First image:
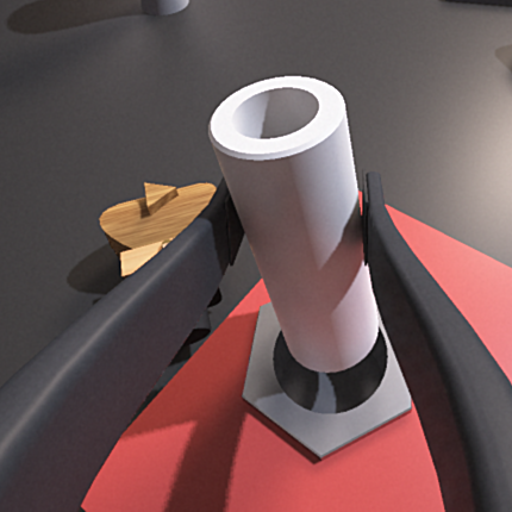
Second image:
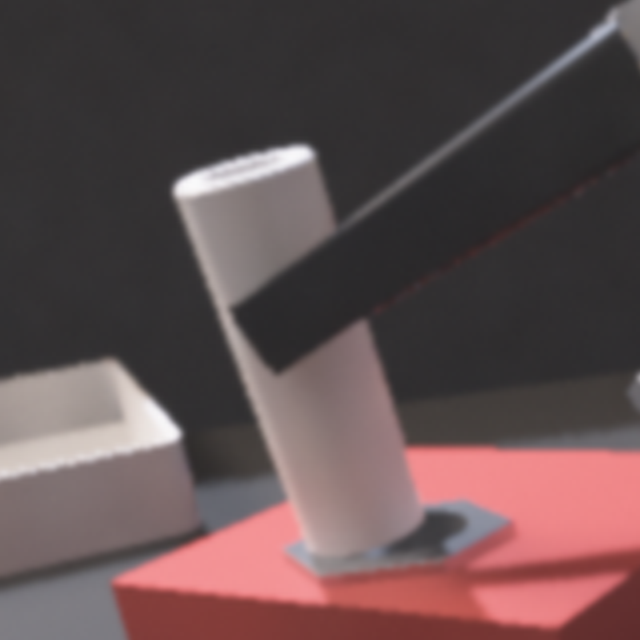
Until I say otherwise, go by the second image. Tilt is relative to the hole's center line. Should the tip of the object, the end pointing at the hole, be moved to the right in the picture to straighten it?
No
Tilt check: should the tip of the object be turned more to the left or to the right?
left
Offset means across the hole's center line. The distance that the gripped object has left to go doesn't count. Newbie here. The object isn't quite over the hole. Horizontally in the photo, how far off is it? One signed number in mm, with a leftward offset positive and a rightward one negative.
+6.5 mm
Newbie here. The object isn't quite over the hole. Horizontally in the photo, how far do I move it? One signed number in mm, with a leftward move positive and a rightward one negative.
-6.5 mm
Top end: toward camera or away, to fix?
away
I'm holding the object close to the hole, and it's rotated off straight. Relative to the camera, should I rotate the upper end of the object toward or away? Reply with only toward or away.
away
